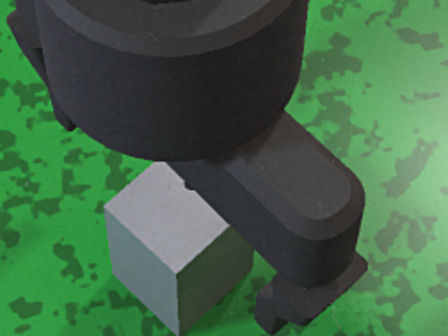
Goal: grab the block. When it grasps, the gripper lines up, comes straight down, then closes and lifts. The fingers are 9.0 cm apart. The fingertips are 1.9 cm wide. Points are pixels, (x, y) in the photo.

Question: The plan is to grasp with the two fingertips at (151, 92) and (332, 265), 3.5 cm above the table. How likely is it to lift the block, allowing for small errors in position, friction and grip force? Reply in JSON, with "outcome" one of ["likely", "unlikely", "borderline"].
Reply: {"outcome": "borderline"}
